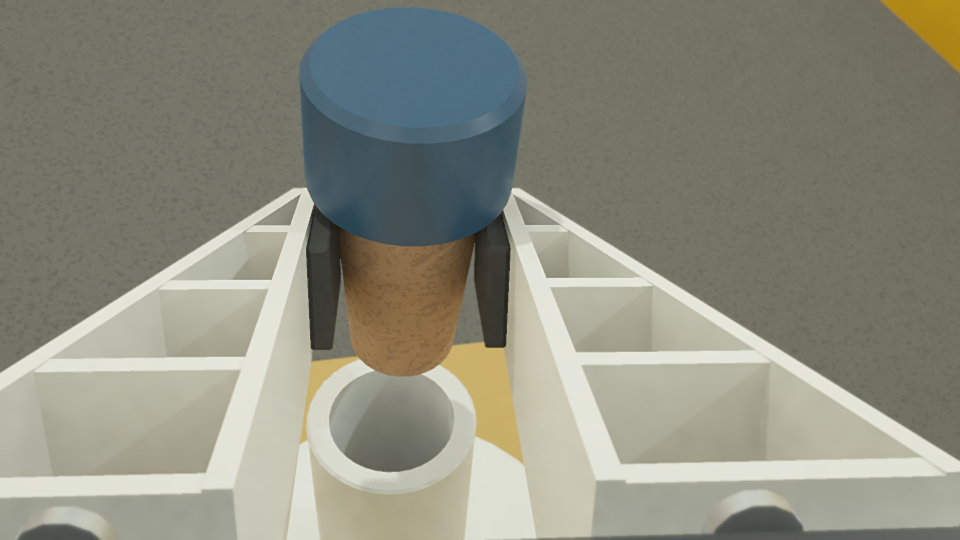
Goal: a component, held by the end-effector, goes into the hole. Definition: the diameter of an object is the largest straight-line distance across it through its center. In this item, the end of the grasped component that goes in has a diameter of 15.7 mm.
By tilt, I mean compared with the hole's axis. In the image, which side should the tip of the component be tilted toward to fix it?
Right
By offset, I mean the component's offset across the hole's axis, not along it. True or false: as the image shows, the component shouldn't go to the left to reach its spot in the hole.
False
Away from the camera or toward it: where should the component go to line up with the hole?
Toward it
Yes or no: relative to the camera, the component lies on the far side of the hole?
Yes
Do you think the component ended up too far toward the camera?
No
